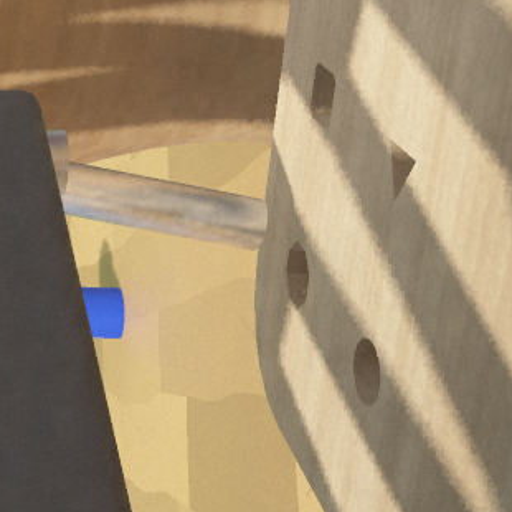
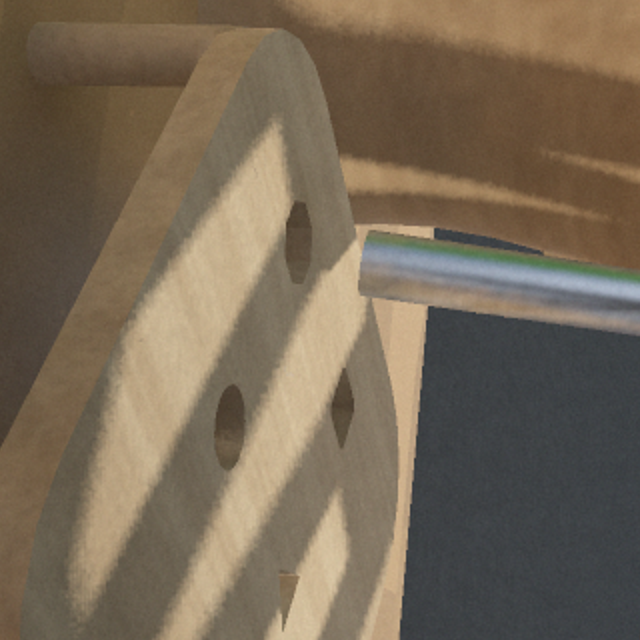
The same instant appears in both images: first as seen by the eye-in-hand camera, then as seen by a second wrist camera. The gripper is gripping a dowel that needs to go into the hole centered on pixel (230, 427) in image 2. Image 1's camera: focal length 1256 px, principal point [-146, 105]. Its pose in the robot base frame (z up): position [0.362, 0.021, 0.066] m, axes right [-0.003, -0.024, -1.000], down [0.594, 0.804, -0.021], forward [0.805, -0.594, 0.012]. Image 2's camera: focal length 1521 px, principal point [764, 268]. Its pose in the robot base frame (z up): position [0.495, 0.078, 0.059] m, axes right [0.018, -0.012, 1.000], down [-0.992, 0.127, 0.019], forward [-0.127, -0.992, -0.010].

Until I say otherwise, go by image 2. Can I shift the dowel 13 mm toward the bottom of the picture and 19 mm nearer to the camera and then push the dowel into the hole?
No. Swing the dowel's back end 7° toward the top of the picture and 8° nearer to the camera, pivoting on its leading end. Then make that move, and slide it straight in.
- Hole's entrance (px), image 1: [366, 371]
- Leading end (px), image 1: [256, 224]
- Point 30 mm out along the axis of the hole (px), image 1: [39, 364]
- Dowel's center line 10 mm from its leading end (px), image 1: [166, 207]
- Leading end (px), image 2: [365, 262]
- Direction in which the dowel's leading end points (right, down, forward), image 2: [-0.98, -0.15, -0.12]
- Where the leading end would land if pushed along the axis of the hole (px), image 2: [317, 261]
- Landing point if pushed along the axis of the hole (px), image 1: [294, 225]
